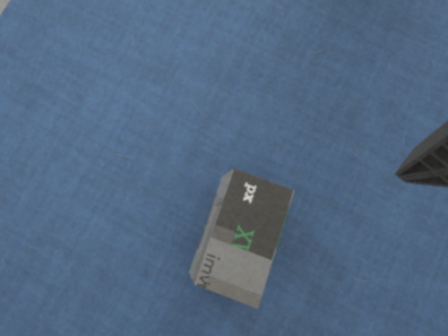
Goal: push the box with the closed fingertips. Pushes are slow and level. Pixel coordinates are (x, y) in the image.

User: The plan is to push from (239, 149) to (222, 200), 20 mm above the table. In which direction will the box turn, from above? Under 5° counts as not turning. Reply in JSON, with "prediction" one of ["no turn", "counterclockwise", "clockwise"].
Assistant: {"prediction": "counterclockwise"}
